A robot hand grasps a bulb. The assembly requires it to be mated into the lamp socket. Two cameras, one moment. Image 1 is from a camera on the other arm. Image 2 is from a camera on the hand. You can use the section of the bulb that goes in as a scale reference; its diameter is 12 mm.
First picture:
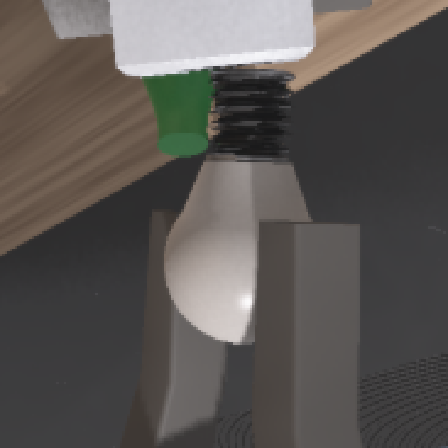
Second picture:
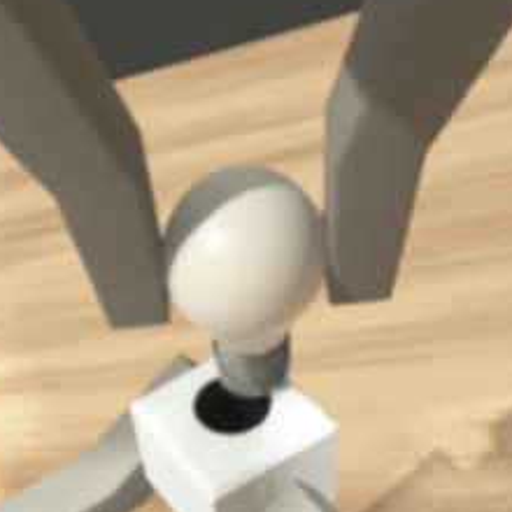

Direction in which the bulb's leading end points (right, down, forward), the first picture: [0.03, -0.99, -0.13]
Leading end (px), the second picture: (253, 366)
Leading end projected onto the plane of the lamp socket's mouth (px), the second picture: (254, 370)
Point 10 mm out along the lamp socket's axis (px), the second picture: (227, 358)
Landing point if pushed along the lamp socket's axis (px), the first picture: (251, 65)
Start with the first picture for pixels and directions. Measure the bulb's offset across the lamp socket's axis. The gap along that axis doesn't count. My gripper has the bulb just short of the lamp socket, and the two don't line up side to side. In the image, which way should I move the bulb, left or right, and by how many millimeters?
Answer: Left, 3.5 mm
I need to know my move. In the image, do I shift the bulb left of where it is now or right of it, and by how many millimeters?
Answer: Left of it, 3.5 mm
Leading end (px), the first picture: (251, 72)
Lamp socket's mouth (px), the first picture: (224, 66)
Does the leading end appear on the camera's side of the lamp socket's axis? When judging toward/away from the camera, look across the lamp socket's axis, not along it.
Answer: No
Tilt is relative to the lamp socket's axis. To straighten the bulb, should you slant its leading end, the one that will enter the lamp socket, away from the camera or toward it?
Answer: toward
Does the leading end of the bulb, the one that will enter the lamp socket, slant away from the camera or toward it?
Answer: away
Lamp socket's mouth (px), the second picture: (232, 404)
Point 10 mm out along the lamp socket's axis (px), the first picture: (231, 145)
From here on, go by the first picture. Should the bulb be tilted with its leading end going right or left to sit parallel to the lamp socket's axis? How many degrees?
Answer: Left, 7°
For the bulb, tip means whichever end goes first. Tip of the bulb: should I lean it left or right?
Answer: Left.
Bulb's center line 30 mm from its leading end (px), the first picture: (242, 295)
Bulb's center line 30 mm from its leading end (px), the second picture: (242, 231)
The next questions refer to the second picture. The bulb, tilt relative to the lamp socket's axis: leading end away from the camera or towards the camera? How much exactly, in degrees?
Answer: Away, 9°
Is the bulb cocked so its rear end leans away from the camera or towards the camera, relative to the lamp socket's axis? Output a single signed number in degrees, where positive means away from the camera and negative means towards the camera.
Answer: -9
